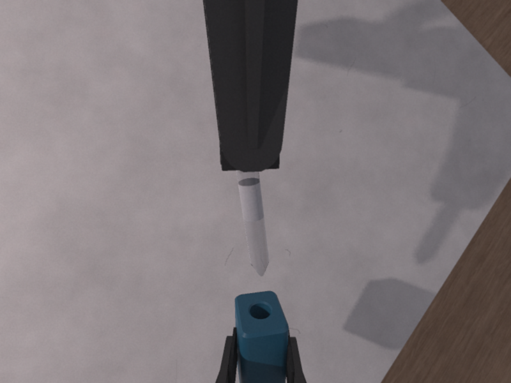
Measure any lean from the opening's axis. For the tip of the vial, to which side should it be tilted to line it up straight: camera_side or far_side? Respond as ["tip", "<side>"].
["tip", "camera_side"]
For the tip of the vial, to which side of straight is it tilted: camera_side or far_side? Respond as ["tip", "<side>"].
["tip", "far_side"]
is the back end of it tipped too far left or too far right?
left
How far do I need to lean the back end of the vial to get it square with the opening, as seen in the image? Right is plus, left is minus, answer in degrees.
6°
